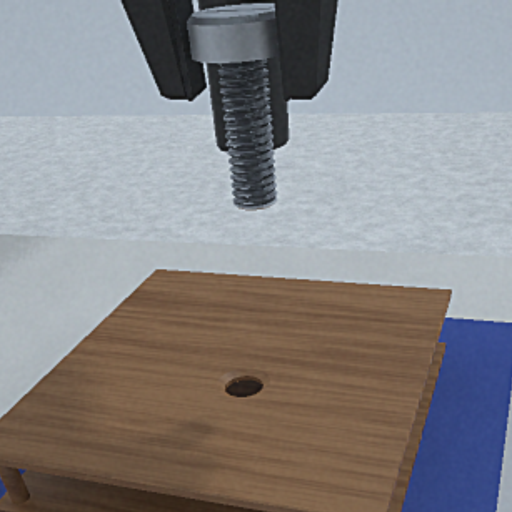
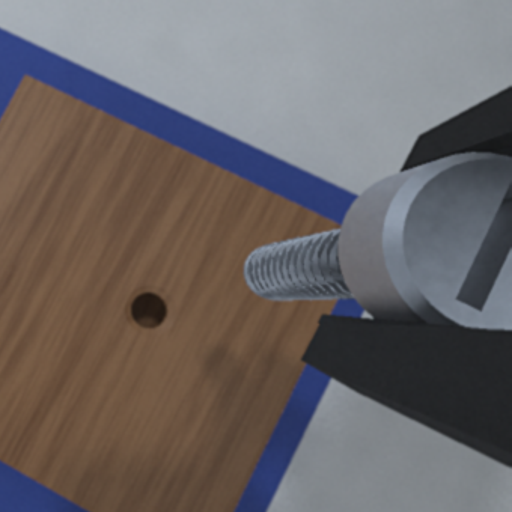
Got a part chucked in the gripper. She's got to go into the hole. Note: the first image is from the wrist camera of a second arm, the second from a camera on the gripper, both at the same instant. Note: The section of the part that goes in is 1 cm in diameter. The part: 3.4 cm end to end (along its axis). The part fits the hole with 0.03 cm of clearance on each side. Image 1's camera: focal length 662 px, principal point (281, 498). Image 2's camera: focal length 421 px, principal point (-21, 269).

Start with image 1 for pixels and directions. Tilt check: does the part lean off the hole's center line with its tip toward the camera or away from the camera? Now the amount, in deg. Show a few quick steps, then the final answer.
If it were straight, the part would be seen about 72° from end-on
It's seen about 72° from end-on
Its tail end leans 72 - 72 = 0°
Answer: 0°
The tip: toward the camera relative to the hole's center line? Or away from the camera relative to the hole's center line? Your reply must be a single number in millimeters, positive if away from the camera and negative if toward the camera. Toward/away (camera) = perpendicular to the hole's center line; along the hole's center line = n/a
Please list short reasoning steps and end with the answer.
Image 1: tip at (255, 202), hole at (243, 382)
Image 2: tip at (271, 272), hole at (150, 310)
Let g be the gap along the axis, d the offset away from image 1's camera, and s the offset to the right in image 1
s ≈ 7.8 mm
In image 1 it looks 38.2 mm out along the axis: 0.85 g + 0.53 d - 0.01 s = 38.2
In image 2 it looks 19.6 mm out along the axis: 0.32 g - 0.95 d + 0.05 s = 19.6
Solving: g = 47.6 mm, d = -4.2 mm
Answer: -4.2
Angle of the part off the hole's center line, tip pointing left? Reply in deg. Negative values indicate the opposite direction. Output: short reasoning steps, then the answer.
Tip at (255, 202)
30 mm back along its center line: (240, 37)
If it were straight, that would be at (240, 37)
The difference has a component of 0.0 px left
At about 5.31 px/mm, that's 0.0 / 5.31 = 0.0 mm
Its tail end leans asin(0.0 / 30) = 0° that way
Answer: 0
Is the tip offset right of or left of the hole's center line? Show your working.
Tip at (255, 202), hole at (243, 382)
Gap along the axis ≈ 47.8 mm
Pushed straight in, it lands at (273, 387)
Its miss has a component of 28.8 px right
Scale that way ≈ 3.71 px/mm
Offset = 28.8 / 3.71 = 7.8 mm
Answer: Right
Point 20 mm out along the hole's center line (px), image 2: (179, 311)
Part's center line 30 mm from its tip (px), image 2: (450, 250)
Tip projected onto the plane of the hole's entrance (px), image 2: (166, 284)
